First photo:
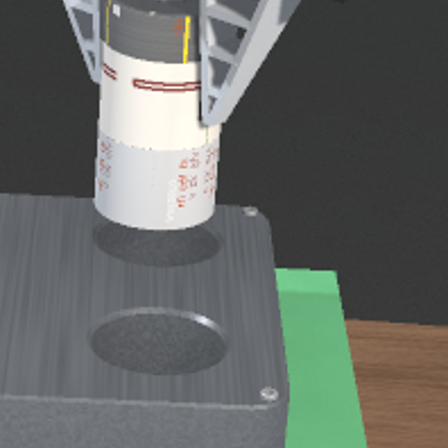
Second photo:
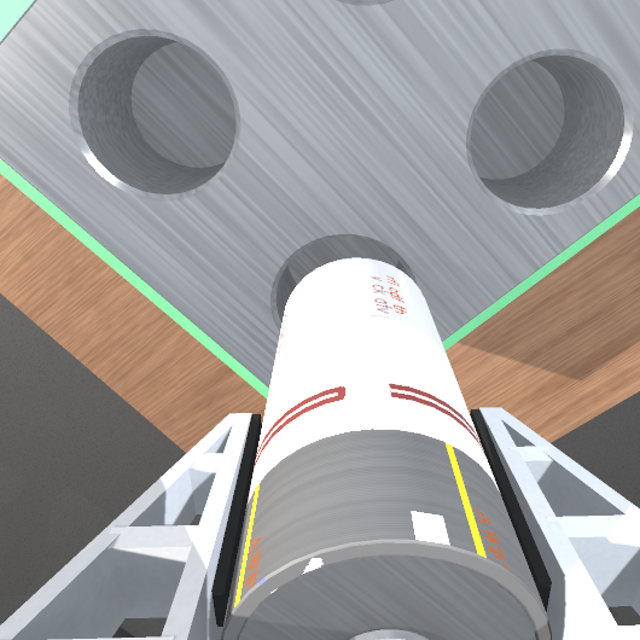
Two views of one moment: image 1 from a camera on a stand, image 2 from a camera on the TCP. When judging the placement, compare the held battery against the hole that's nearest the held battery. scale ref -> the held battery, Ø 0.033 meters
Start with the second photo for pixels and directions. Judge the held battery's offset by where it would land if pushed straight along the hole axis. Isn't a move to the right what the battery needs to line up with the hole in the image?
No

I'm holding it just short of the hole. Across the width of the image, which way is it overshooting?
To the right.
